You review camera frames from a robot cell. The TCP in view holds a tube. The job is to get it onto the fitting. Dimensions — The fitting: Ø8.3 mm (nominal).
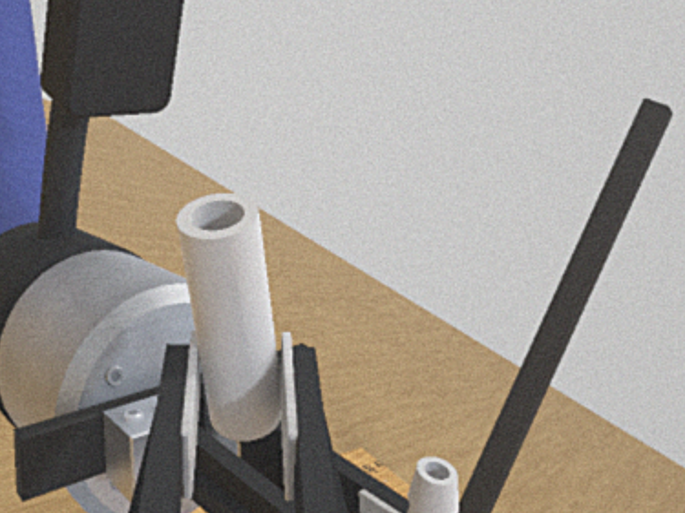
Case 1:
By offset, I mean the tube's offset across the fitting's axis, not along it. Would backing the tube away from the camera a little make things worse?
Yes
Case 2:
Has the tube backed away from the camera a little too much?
Yes
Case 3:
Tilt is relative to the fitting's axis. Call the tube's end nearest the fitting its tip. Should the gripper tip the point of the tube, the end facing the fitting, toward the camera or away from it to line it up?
Toward the camera
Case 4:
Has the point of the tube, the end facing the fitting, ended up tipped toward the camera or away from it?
Away from it
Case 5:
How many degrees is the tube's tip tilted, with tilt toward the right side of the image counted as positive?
8.7°
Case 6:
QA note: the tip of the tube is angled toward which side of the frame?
Right
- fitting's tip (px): (437, 470)
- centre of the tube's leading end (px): (246, 411)
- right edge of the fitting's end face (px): (457, 474)
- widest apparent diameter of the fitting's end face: 42 px
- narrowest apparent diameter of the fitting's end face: 25 px
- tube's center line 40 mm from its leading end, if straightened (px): (264, 198)
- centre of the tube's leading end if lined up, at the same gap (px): (438, 461)
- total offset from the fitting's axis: 33.0 mm
